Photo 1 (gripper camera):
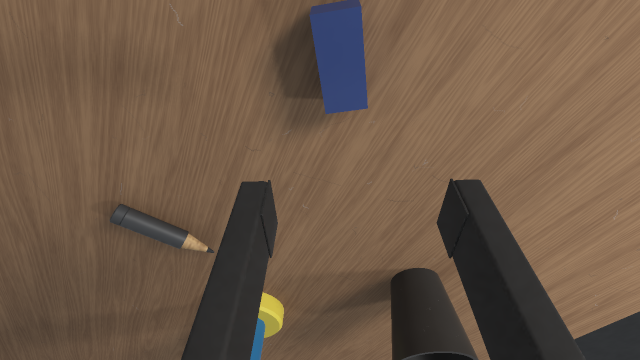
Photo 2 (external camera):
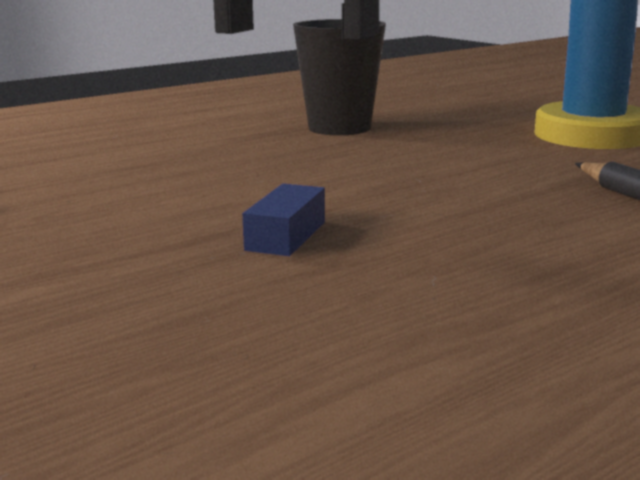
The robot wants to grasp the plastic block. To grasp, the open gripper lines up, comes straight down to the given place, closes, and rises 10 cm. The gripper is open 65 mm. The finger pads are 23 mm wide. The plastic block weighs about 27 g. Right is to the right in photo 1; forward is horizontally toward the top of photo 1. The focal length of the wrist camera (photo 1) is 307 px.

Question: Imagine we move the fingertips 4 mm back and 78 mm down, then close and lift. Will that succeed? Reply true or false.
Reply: false

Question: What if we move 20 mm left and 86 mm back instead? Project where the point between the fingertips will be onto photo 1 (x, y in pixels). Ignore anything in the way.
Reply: [310, 310]

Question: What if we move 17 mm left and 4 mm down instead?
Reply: [313, 194]
